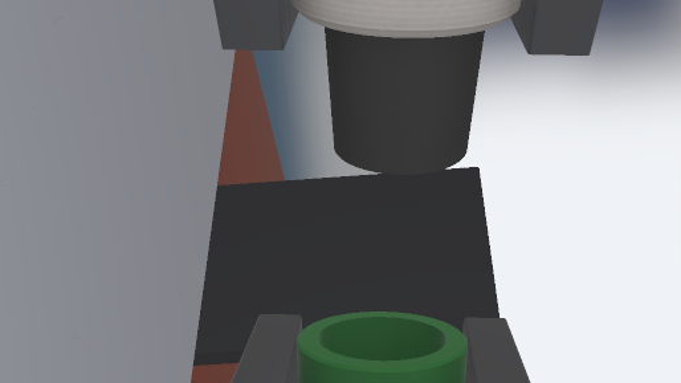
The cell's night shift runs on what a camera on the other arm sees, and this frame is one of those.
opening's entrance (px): (382, 336)
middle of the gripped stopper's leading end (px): (400, 145)
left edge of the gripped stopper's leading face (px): (334, 144)
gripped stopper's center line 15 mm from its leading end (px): (404, 31)
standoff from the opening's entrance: 29.0 mm
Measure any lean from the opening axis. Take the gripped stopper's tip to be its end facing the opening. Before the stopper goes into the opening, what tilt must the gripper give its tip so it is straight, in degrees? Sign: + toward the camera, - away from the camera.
+18°
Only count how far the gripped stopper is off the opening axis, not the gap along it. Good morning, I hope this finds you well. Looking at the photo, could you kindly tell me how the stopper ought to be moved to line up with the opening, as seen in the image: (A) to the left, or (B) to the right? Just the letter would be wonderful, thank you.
A
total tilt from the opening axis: 18°
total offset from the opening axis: 2.1 mm
